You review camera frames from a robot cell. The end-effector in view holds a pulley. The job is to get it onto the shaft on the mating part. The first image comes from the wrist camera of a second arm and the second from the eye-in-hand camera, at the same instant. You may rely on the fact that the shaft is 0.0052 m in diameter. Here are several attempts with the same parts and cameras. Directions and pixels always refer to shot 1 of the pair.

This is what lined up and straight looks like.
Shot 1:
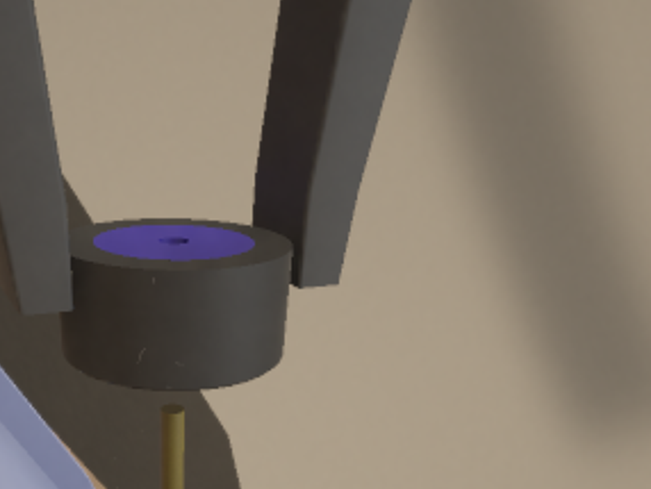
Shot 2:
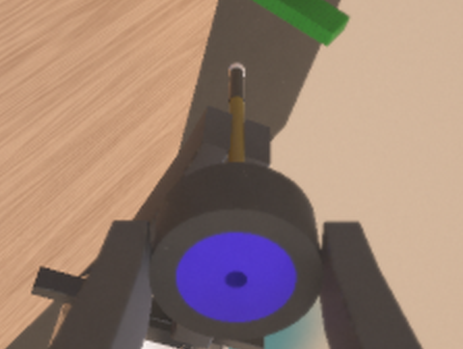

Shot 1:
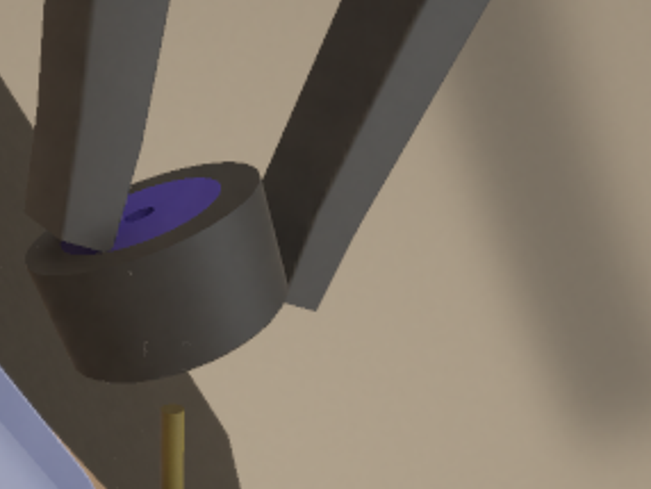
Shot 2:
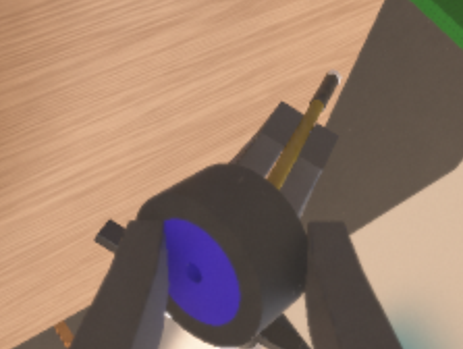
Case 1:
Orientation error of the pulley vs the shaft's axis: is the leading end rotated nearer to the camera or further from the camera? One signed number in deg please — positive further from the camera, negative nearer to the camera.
7

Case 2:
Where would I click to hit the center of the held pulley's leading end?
(177,320)
